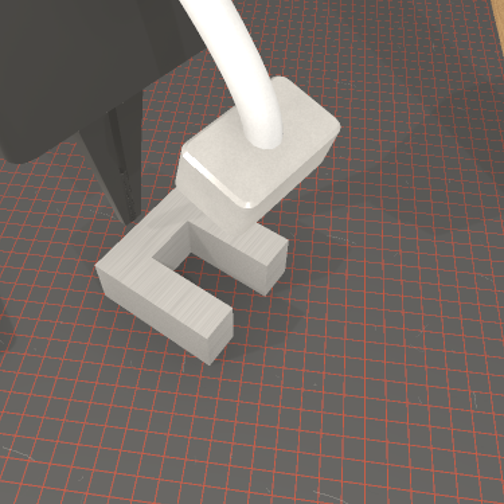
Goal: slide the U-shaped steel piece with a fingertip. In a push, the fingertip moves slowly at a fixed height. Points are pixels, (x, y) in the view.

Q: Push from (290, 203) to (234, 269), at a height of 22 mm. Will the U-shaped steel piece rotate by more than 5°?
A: Yes.
